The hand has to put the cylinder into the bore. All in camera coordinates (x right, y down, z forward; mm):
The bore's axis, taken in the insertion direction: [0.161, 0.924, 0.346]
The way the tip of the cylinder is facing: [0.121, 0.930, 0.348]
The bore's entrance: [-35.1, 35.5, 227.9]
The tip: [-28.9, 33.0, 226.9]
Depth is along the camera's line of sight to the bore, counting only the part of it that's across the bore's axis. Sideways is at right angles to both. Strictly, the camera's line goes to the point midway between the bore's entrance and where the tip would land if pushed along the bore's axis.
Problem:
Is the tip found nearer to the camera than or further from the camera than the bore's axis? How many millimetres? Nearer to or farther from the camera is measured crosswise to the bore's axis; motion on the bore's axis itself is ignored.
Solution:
nearer, 1.6 mm

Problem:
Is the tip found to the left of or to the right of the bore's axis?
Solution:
right

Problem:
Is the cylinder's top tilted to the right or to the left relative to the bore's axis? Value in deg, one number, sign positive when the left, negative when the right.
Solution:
-2
